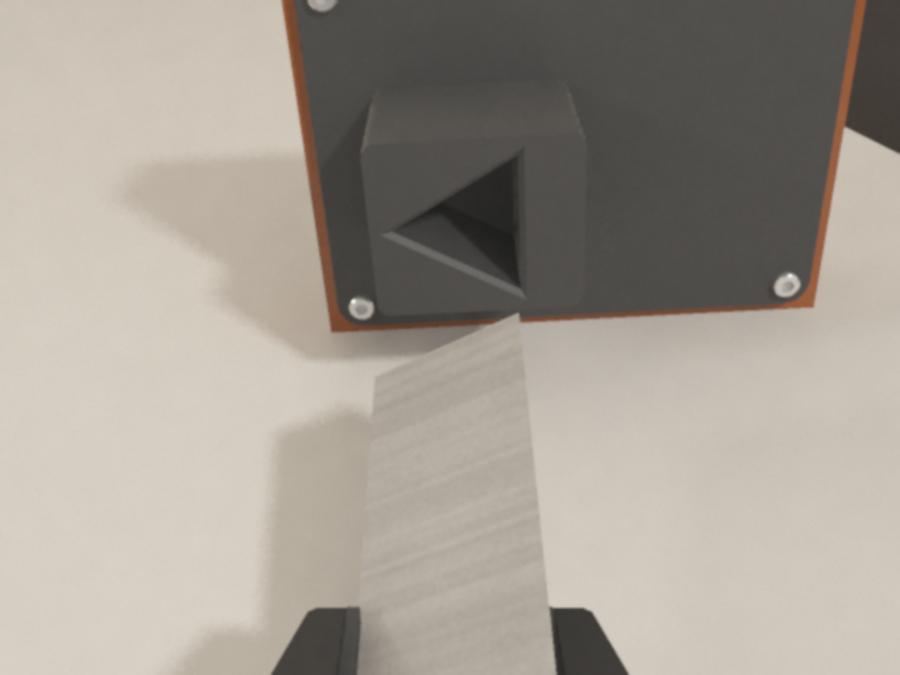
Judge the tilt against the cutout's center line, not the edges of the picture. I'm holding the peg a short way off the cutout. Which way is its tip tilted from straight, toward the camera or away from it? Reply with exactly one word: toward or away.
toward

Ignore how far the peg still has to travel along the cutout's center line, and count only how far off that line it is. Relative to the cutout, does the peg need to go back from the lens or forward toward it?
Forward toward the lens, 10.7 mm.

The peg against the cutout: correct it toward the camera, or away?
toward the camera

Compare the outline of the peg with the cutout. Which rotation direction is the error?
Clockwise

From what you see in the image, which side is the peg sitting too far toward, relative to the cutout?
The left

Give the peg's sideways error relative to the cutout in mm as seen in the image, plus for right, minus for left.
-2.6 mm
